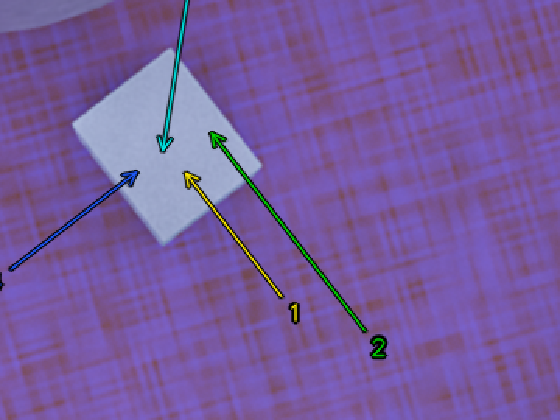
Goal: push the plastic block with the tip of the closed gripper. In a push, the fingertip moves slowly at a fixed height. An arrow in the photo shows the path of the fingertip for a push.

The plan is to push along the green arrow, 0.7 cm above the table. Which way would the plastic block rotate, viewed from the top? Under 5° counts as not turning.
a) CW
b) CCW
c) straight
b
